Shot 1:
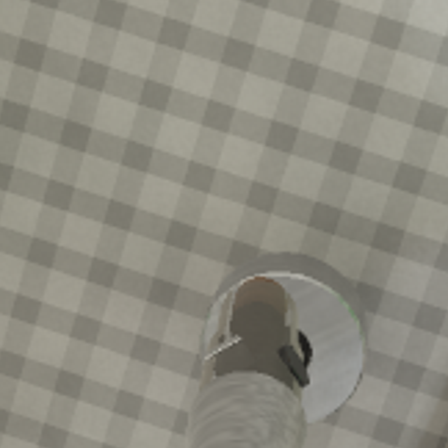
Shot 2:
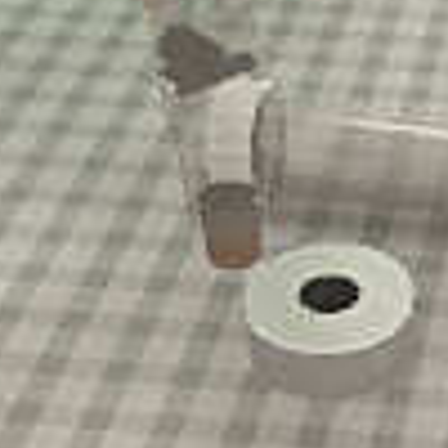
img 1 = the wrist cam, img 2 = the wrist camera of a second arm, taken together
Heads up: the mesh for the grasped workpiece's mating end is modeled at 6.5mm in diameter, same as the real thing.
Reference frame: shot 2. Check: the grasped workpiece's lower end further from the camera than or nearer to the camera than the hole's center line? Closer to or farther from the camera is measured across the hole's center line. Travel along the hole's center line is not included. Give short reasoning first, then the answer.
Shot 2: tip at (235, 255), hole at (329, 293)
Shot 1: tip at (260, 300), hole at (282, 352)
Let g be the gap along the axis, d the offset away from shot 2's camera, and s the offset to the right in shot 2
s ≈ -10.4 mm
In shot 2 it looks 5.3 mm out along the axis: 0.79 g + 0.62 d + 0.02 s = 5.3
In shot 1 it looks -3.7 mm across the axis (right is positive): 0.98 d + 0.18 s = -3.7
Solving: g = 8.4 mm, d = -1.9 mm
Answer: Nearer
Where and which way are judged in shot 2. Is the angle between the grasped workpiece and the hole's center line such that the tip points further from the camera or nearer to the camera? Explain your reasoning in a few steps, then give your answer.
Tip at (235, 255)
20 mm back along its center line: (213, 97)
If it were straight, that would be at (211, 102)
The difference has a component of 5.4 px further from the camera
At about 4.9 px/mm, that's 5.4 / 4.9 = 1.1 mm
Its tail end leans asin(1.1 / 20) = 3° that way, so its tip points nearer to the camera
Answer: Nearer
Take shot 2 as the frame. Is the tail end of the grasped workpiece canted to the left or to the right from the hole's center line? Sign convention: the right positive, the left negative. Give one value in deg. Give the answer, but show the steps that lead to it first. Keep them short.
Tip at (235, 255)
20 mm back along its center line: (213, 97)
If it were straight, that would be at (211, 102)
The difference has a component of 1.5 px to the right
At about 9.61 px/mm, that's 1.5 / 9.61 = 0.2 mm
Its tail end leans asin(0.2 / 20) = 1° that way, so its tip points to the left
Answer: 1
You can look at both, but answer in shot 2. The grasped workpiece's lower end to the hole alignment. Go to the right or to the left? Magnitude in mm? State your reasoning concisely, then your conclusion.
Tip at (235, 255), hole at (329, 293)
Gap along the axis ≈ 8.6 mm
Pushed straight in, it lands at (244, 312)
Its miss has a component of 86.6 px to the left
Scale that way ≈ 8.32 px/mm
Offset = 86.6 / 8.32 = 10.4 mm
Answer: Right, 10.4 mm
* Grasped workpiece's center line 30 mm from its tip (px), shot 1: (247, 418)
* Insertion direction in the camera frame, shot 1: [0.12, -0.22, 0.97]
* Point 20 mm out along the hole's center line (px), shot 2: (315, 154)
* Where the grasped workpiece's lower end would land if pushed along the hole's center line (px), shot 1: (267, 275)
